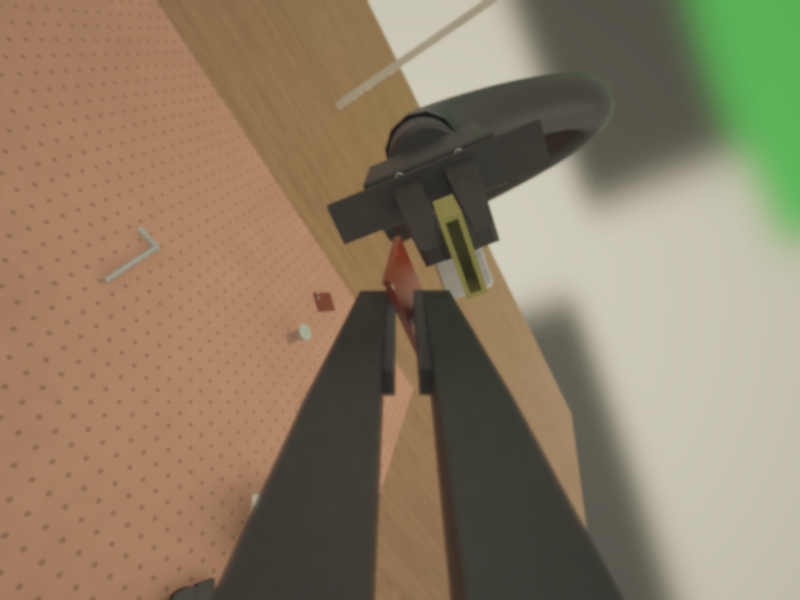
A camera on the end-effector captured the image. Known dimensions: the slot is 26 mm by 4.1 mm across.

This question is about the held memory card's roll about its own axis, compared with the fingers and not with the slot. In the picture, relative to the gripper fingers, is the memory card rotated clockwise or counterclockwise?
It's rotated counterclockwise.

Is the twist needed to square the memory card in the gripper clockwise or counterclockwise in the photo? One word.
clockwise

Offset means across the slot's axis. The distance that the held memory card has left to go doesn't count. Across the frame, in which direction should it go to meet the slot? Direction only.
right

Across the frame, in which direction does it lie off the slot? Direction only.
left

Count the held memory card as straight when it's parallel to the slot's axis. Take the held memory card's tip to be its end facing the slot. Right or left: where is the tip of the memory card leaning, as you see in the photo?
right
